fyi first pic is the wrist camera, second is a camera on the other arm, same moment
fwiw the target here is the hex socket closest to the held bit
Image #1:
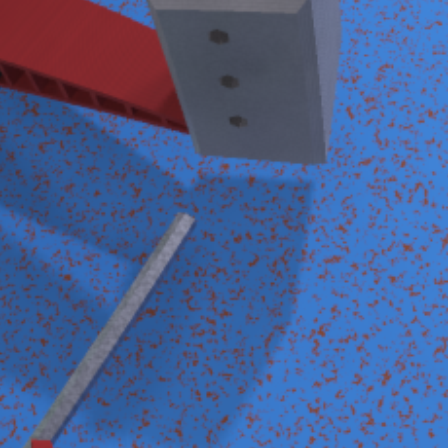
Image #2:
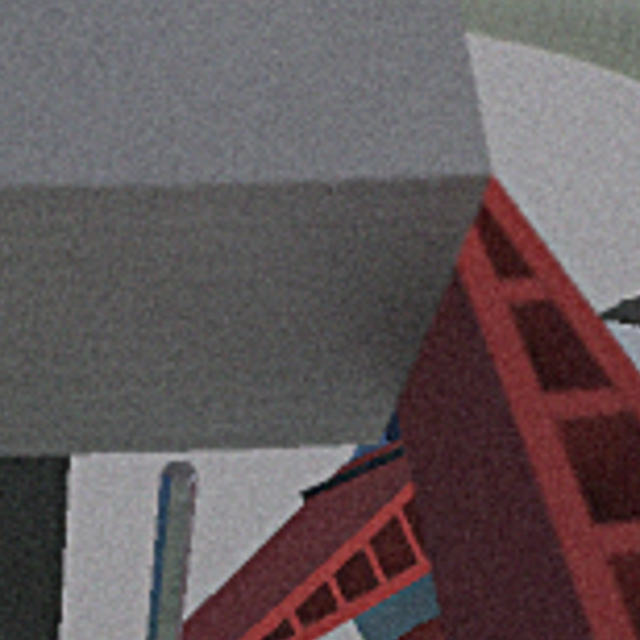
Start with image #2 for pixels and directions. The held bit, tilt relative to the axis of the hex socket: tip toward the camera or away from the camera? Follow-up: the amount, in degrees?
17.7 degrees away

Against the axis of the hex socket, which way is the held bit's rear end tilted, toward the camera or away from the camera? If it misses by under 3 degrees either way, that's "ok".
Toward

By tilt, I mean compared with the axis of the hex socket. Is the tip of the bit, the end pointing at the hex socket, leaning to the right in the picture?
No

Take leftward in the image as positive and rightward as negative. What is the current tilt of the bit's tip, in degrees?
4.8°

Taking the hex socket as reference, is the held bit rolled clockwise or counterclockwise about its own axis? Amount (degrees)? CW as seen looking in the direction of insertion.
1.2 degrees counterclockwise

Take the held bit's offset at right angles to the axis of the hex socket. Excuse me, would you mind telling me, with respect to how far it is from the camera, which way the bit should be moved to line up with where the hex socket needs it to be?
Nearer the camera
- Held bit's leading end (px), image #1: (188, 217)
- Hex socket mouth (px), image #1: (218, 37)
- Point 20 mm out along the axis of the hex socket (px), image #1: (199, 122)
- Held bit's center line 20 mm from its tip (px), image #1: (124, 316)
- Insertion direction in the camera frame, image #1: [0.30, -0.88, 0.38]
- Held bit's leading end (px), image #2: (179, 471)
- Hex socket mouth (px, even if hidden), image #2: (230, 309)
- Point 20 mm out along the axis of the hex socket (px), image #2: (207, 410)
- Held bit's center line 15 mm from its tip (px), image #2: (171, 562)
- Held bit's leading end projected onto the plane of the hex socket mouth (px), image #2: (218, 290)
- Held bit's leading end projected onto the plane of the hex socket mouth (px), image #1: (227, 40)

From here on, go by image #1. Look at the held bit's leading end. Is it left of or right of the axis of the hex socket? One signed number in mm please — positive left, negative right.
-1.9

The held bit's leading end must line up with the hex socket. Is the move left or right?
Left
